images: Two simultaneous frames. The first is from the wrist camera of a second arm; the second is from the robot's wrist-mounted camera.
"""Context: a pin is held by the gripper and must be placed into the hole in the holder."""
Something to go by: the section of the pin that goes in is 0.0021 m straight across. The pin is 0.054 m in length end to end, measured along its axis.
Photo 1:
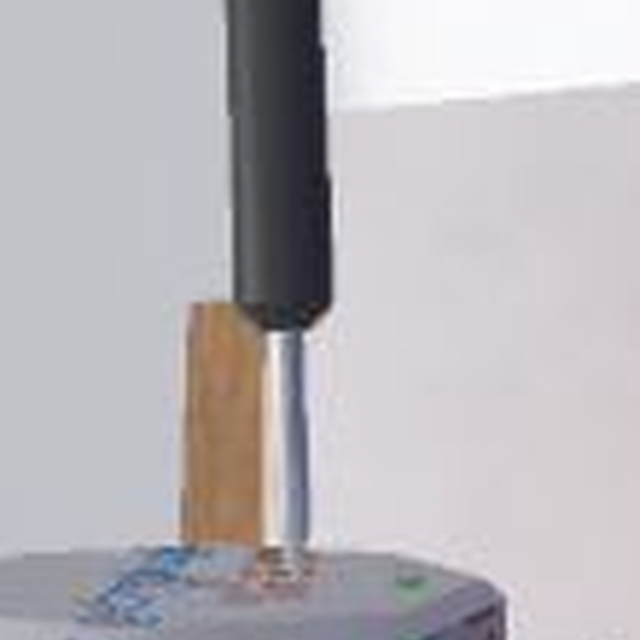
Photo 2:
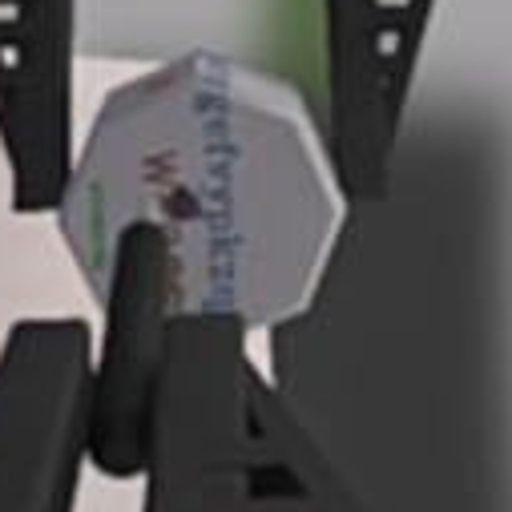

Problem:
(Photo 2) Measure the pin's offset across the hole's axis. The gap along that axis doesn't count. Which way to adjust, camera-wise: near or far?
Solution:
Far.

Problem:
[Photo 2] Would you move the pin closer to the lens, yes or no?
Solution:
No

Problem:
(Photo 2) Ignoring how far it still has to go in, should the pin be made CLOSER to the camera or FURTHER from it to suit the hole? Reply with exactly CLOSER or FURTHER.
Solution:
FURTHER

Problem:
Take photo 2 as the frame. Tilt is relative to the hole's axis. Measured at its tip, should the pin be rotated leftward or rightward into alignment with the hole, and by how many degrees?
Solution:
Rightward, 3°

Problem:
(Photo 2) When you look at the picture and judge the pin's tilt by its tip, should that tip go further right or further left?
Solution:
The tip should go further right.

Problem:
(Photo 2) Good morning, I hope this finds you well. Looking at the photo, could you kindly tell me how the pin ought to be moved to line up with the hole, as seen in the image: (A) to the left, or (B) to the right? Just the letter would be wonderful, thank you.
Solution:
B

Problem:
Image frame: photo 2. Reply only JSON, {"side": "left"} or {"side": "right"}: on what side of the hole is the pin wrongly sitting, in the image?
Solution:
{"side": "left"}

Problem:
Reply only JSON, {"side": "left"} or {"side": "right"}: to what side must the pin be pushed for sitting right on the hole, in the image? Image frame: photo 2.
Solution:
{"side": "right"}
